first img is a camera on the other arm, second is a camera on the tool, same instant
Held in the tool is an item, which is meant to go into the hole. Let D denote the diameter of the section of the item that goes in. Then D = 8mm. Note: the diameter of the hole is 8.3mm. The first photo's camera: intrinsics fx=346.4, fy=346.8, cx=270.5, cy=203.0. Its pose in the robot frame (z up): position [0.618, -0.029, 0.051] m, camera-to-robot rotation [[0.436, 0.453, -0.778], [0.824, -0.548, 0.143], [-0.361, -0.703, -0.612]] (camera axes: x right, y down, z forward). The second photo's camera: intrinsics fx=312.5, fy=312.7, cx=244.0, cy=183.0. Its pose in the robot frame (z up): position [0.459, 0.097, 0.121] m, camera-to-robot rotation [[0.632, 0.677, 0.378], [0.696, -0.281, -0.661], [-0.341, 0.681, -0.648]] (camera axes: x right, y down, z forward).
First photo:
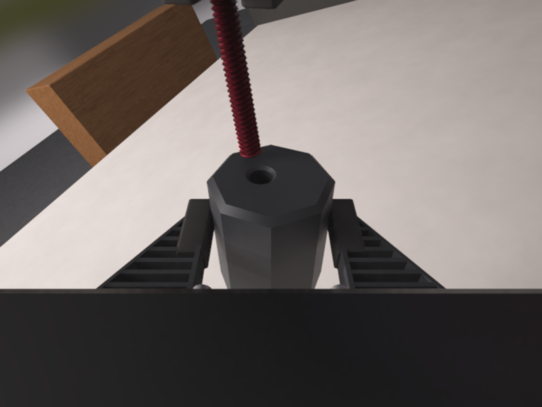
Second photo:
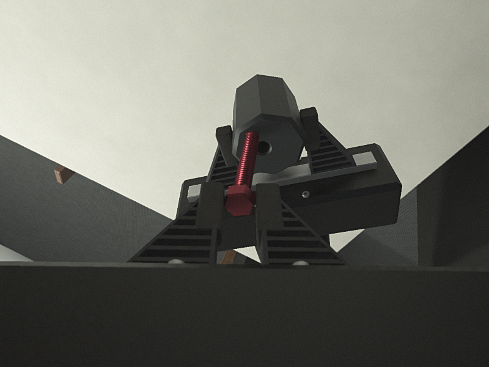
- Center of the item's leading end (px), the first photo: (250, 152)
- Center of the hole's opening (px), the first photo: (260, 174)
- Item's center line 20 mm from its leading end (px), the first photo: (241, 98)
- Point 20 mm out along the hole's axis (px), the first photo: (259, 121)
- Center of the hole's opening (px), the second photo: (262, 148)
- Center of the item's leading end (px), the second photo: (252, 136)
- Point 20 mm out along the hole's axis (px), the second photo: (265, 170)
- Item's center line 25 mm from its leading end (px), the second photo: (247, 162)
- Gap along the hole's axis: 1.8 mm
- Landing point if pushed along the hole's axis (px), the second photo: (252, 134)
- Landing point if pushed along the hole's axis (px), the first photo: (251, 157)
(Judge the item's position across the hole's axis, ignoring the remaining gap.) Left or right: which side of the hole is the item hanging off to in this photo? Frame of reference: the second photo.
left
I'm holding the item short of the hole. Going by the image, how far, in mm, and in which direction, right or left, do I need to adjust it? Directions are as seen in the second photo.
5.2 mm, right
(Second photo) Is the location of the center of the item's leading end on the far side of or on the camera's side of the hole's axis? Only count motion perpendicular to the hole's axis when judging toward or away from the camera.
Camera's side
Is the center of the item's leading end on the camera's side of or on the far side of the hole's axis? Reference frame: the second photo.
Camera's side
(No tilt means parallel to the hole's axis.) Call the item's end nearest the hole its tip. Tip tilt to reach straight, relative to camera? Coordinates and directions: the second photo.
4° toward the camera.
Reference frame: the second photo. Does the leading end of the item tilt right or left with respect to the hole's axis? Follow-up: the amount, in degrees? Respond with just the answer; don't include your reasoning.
8° right
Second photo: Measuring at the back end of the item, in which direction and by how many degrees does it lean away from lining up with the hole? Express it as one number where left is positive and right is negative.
+8°
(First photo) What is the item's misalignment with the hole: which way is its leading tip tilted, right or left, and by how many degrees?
Right, 7 degrees
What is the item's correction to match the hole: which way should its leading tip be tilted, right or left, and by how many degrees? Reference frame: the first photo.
Left, 7 degrees
